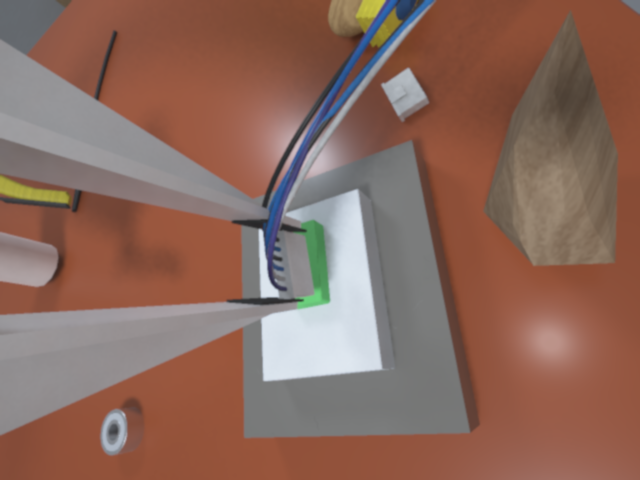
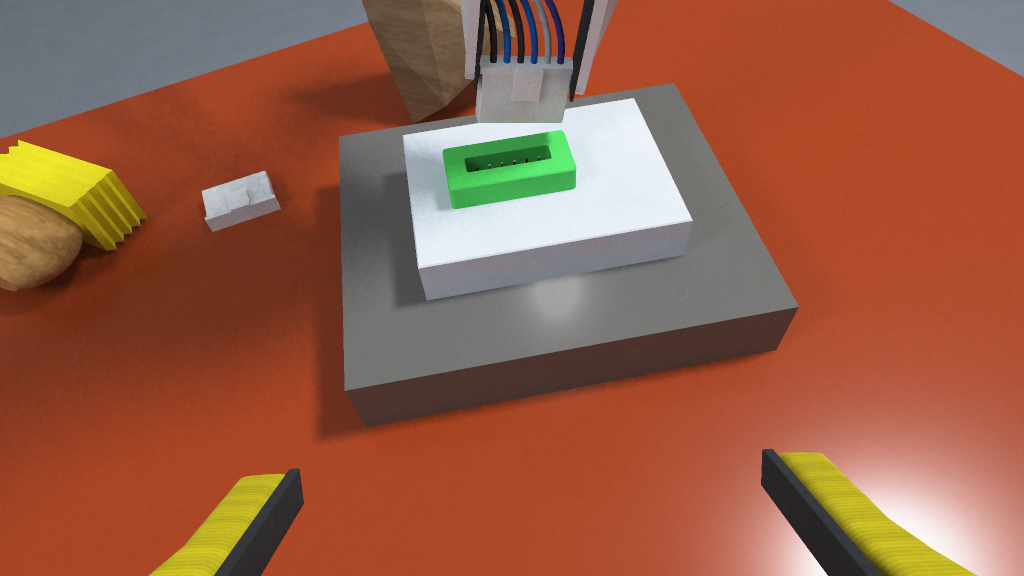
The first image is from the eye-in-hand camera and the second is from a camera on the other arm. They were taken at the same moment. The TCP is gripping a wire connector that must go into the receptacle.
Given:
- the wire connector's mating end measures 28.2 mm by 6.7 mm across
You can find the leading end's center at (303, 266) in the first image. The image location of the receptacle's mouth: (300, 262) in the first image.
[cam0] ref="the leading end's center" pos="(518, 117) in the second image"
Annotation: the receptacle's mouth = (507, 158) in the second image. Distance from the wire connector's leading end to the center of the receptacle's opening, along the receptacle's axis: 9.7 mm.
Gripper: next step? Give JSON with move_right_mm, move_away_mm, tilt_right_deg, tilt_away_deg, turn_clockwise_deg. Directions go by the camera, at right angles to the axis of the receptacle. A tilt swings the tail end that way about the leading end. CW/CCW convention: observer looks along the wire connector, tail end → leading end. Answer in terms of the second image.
{"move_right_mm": -4.6, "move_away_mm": -8.5, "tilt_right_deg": -10, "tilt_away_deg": -4, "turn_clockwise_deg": 0}

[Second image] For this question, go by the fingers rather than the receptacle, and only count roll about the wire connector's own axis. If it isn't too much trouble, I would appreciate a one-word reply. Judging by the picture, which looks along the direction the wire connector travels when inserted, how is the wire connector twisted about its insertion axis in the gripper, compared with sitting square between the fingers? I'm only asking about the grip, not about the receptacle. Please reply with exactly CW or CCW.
CCW

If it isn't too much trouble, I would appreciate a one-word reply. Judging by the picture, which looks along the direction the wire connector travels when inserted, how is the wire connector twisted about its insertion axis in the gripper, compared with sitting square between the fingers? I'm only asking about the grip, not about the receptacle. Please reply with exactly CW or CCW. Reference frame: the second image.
CCW
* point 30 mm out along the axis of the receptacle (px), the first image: (262, 247)
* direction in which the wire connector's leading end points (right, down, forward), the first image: [0.44, 0.10, 0.89]
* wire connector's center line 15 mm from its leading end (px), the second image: (525, 76)
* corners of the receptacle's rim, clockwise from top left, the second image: (464, 158), (547, 144), (552, 158), (466, 172)
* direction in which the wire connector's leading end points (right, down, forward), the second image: [-0.12, 0.65, 0.75]
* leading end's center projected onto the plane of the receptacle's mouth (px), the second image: (520, 140)
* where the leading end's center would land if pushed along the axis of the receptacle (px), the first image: (314, 270)

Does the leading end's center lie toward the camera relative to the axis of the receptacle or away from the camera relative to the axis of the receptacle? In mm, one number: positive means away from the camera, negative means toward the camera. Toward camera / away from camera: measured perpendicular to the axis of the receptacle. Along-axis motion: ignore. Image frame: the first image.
-9.6

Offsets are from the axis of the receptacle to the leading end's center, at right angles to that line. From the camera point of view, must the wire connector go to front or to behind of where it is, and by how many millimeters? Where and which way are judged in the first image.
To behind, 9.6 mm

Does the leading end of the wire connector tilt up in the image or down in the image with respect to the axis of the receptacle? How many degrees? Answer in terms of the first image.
up, 8 deg

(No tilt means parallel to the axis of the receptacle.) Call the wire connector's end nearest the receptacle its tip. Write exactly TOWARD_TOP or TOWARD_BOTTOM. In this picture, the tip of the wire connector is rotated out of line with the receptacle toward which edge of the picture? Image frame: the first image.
TOWARD_TOP
